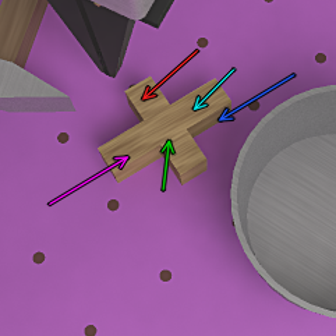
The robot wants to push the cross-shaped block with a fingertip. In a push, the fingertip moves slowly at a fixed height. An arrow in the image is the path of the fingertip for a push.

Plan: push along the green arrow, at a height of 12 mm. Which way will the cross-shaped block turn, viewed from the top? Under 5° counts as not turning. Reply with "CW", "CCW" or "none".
CCW
